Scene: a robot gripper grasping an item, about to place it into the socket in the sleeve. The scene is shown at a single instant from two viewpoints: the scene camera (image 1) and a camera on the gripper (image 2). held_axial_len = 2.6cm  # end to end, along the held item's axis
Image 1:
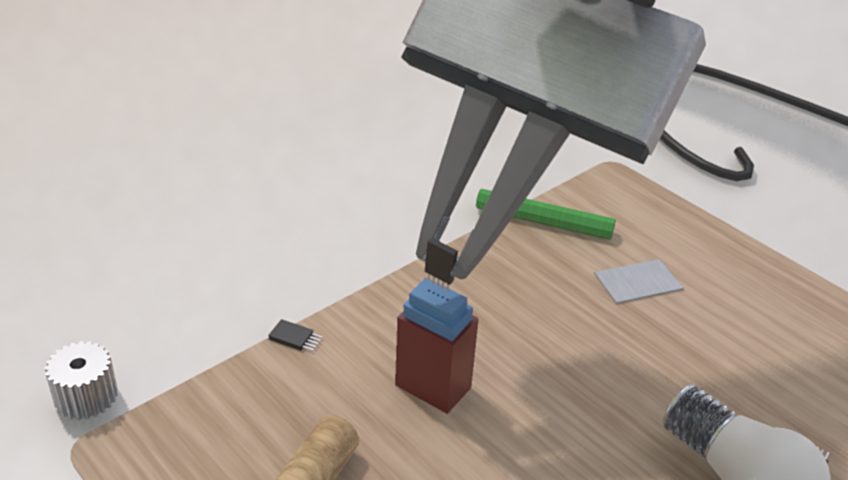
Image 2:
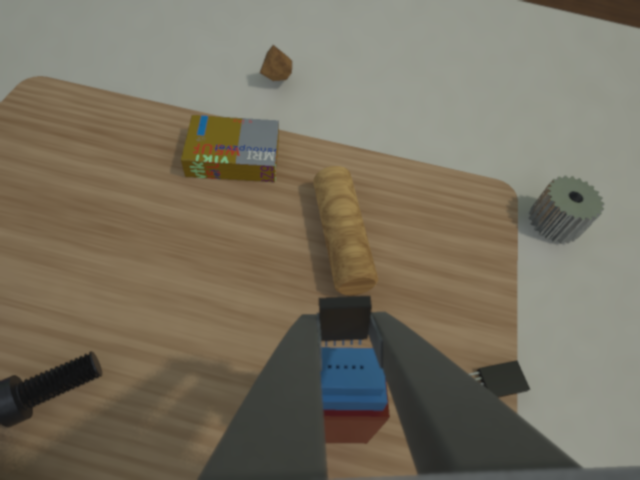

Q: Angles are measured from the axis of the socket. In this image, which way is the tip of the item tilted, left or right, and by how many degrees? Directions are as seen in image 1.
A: Left, 4 degrees

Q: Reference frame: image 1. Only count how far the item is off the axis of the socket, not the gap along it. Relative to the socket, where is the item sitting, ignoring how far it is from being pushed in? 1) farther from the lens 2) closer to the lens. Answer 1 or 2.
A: 2

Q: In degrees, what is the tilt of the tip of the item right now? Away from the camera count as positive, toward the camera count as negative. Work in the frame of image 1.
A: +3°

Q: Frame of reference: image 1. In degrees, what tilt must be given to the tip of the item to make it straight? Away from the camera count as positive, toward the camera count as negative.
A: -3°
